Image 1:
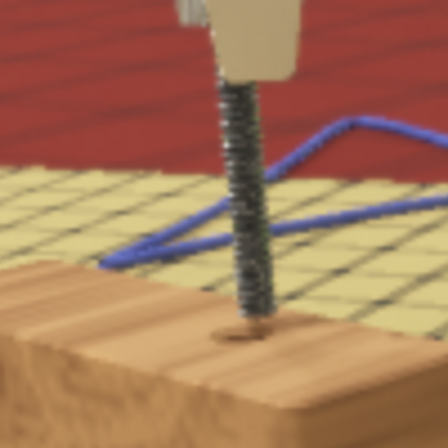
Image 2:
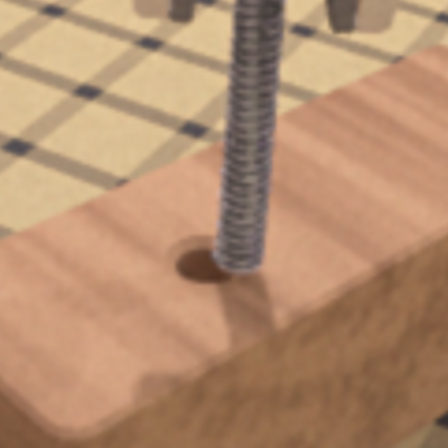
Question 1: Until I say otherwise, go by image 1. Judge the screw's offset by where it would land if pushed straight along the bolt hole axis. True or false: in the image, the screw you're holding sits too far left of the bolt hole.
False
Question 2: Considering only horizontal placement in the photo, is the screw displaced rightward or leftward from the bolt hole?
It's displaced rightward.
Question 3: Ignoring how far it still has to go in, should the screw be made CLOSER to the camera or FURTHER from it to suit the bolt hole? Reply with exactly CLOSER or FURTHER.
CLOSER
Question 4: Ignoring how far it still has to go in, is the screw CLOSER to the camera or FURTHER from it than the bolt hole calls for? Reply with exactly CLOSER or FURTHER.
FURTHER
